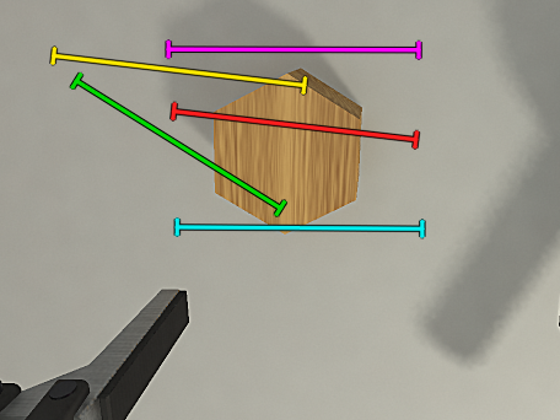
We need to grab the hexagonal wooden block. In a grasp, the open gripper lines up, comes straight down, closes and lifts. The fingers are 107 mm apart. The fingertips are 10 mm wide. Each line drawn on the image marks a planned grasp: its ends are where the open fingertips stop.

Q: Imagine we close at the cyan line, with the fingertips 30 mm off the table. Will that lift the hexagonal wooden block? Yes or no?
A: No
